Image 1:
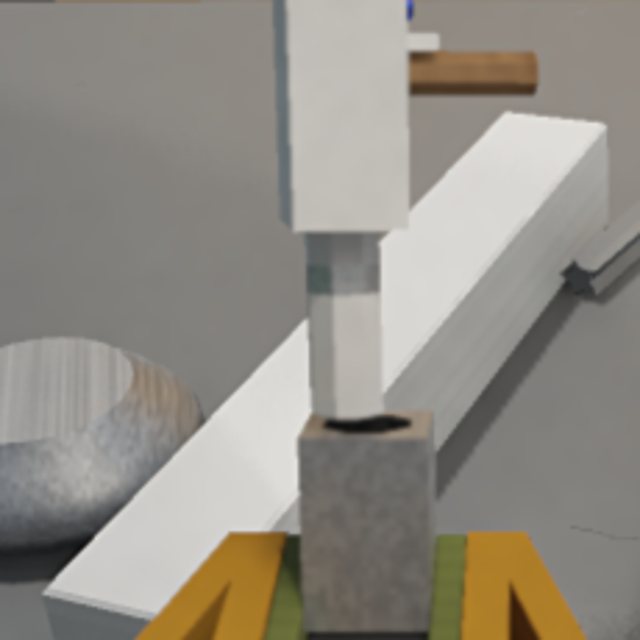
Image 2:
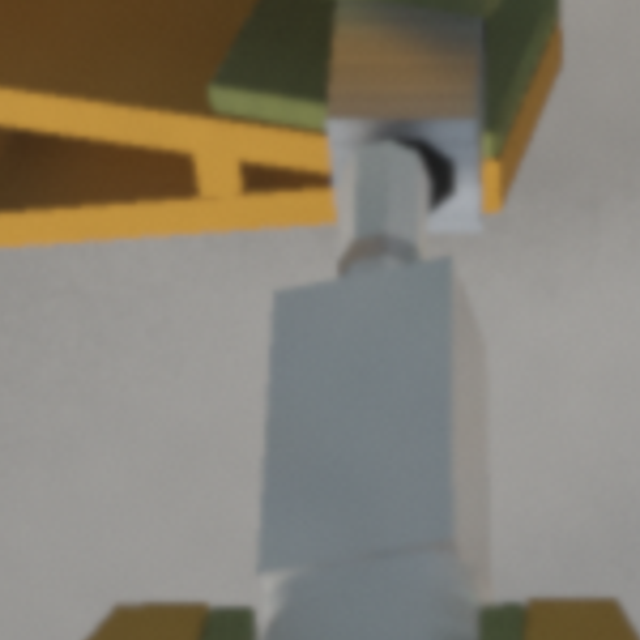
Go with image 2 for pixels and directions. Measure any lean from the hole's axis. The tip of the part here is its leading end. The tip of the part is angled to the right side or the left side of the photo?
It is angled to the left side.
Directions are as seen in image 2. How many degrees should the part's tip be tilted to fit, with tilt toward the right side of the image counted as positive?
2°
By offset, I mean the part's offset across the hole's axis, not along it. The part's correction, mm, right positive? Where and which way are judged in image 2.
1.3 mm
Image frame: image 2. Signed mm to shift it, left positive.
-1.3 mm
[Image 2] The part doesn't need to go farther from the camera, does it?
Yes, it does.
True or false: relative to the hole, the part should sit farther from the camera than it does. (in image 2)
True
